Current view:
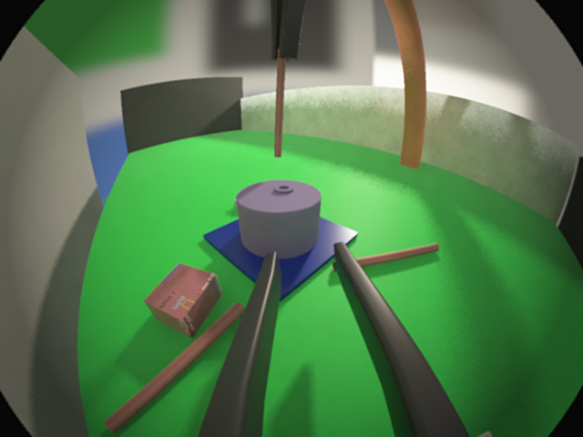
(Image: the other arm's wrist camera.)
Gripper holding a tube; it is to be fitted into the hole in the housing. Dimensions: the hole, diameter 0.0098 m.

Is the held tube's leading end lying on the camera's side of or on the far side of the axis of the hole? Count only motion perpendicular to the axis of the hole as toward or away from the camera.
far side
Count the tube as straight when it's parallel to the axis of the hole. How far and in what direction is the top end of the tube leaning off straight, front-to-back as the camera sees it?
4.3° toward the camera
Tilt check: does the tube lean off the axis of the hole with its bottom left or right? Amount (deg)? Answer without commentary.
2.5° left
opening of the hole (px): (283, 187)
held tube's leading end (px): (277, 156)
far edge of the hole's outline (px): (283, 185)
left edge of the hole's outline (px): (278, 187)
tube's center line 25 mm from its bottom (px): (278, 135)
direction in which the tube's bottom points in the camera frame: [-0.05, 0.82, 0.58]
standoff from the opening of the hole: 16.7 mm
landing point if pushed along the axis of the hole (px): (278, 170)
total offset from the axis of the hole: 57.1 mm
